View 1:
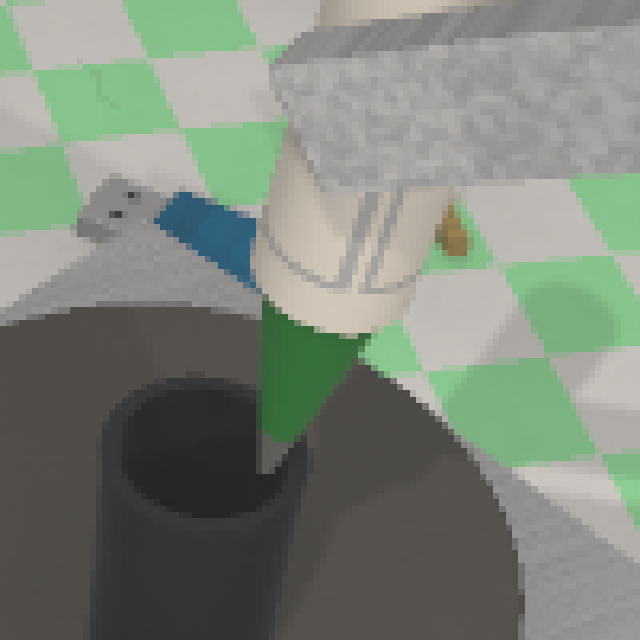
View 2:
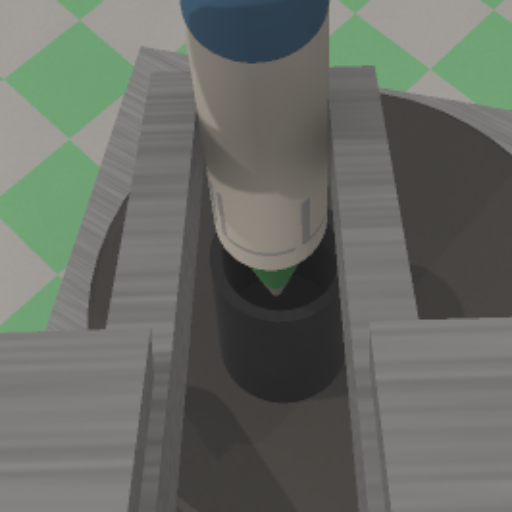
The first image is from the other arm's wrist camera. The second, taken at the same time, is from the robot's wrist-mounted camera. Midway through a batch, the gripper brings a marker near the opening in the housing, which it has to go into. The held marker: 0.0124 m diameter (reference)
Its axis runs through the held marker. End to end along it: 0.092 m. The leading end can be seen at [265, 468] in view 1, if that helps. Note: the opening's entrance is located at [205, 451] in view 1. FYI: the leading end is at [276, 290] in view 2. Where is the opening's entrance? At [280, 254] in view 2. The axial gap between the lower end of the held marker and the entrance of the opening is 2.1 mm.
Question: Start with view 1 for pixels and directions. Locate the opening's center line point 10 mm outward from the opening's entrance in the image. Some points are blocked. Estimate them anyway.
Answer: [216, 370]

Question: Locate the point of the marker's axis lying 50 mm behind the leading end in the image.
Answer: [419, 8]

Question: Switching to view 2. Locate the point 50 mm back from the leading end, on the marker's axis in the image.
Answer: [263, 112]

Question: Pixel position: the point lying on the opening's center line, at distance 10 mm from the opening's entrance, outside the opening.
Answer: [279, 216]

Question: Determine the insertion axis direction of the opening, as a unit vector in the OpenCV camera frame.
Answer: [0.03, 0.64, 0.77]

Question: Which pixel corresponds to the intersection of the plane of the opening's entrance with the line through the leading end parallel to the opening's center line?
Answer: [276, 298]

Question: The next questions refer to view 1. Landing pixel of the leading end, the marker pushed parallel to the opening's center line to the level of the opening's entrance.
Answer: [262, 484]

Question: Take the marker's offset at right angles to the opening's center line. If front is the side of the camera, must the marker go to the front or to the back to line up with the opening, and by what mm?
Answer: To the back, 2.8 mm.

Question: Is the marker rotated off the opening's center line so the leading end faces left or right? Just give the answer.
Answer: left

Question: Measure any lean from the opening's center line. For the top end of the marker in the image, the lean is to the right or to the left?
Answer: right

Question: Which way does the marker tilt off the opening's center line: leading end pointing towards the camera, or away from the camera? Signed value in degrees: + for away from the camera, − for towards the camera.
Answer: +3
